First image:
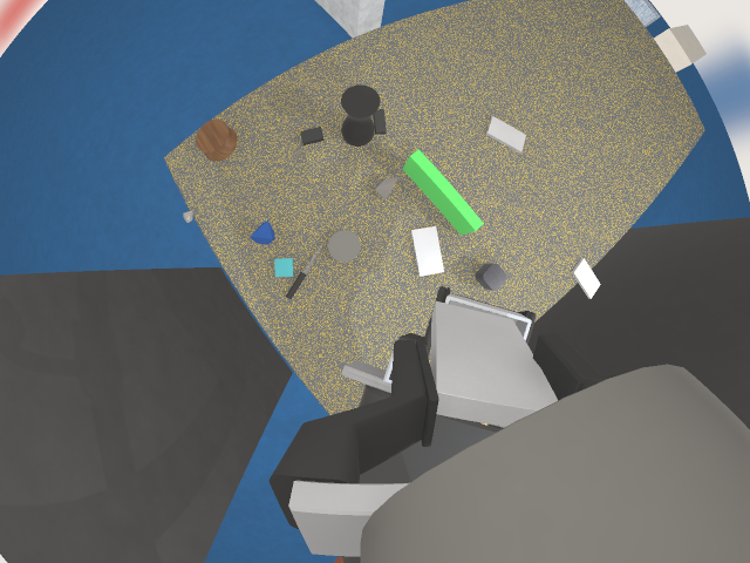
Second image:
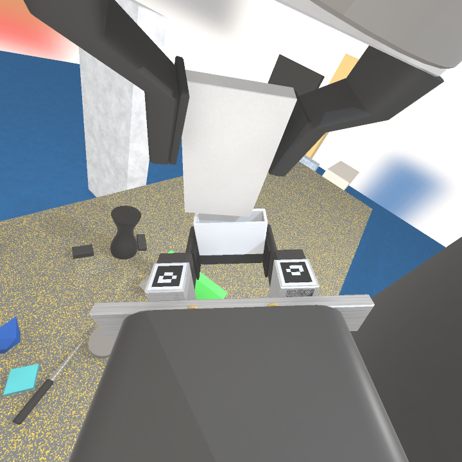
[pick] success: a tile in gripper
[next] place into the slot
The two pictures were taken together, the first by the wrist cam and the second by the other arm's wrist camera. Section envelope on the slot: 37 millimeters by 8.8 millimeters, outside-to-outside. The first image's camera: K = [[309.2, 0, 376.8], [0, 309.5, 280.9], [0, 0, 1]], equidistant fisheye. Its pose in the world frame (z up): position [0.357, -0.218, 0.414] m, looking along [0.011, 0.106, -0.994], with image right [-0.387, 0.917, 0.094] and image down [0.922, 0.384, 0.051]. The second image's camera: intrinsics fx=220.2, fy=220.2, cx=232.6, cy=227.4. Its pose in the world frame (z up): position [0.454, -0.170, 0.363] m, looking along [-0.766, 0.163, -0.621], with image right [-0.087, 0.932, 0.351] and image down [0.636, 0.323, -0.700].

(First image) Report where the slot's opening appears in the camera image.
(486, 321)
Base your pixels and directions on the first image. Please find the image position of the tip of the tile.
(472, 317)
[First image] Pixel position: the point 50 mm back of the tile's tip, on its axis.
(492, 383)
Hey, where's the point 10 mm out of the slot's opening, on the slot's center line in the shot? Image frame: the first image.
(488, 324)
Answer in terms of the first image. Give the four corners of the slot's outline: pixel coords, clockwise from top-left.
(449, 300), (527, 322), (521, 341), (444, 319)
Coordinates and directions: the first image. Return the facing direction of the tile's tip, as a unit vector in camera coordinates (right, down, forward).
[0.17, -0.27, 0.95]
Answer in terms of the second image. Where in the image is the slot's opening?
(230, 216)
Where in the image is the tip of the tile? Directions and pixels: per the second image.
(218, 209)
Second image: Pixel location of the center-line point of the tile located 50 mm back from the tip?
(232, 126)
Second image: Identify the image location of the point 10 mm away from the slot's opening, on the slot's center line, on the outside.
(230, 202)
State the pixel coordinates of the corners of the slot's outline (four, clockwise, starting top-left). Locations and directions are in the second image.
(197, 212), (262, 210), (264, 220), (196, 222)
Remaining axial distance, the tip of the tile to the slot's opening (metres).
0.0048 m
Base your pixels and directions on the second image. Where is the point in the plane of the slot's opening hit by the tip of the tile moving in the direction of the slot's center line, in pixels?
(218, 216)
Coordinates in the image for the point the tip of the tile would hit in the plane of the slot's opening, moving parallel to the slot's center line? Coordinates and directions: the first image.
(472, 316)
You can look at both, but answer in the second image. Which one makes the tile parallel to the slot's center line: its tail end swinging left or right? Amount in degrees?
left, 9 degrees
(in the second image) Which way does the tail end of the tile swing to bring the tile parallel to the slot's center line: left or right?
left
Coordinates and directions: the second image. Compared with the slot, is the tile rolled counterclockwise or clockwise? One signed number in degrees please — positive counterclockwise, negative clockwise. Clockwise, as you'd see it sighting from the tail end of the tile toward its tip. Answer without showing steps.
1
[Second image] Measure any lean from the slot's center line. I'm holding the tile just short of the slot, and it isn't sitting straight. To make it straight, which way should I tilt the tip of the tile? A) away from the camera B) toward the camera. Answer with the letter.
B
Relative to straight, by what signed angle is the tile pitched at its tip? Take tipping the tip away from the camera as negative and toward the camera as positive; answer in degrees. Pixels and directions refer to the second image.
-14°
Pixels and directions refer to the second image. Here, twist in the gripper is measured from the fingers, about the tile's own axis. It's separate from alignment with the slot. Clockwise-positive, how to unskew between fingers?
-11°
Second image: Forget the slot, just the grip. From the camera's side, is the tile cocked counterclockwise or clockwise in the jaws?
clockwise
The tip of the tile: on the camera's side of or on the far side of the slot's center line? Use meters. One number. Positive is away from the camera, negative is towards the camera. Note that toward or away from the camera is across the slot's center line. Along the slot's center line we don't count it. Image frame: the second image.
0.0006
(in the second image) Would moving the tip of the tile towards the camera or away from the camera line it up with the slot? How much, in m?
towards, 0.0006 m
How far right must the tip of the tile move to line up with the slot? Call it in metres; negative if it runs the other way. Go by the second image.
0.0066
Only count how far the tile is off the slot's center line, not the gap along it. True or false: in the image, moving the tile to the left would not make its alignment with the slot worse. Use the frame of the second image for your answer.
False
